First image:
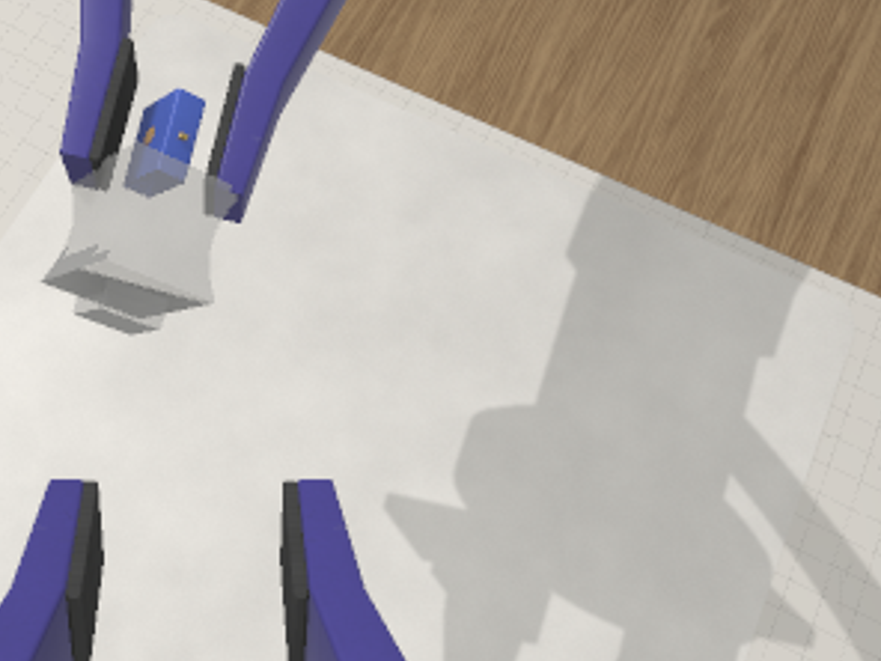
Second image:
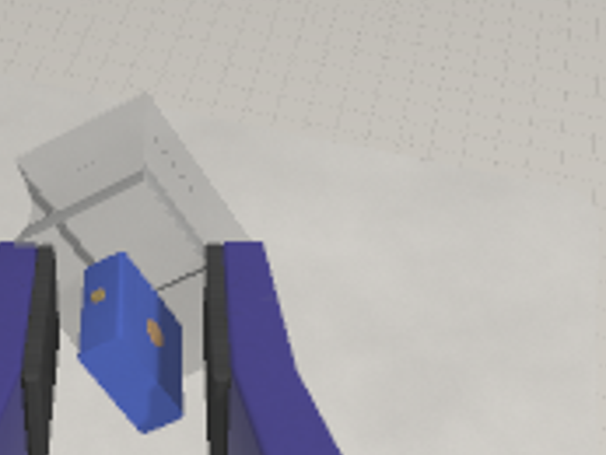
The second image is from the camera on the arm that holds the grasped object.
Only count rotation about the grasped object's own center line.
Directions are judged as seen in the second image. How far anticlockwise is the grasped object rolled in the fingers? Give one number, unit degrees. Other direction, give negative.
30.8
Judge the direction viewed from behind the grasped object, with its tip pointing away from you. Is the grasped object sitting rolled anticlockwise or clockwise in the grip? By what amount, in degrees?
30.8 degrees anticlockwise
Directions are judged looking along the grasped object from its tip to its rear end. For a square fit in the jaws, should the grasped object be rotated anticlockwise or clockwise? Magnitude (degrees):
30.8 degrees anticlockwise
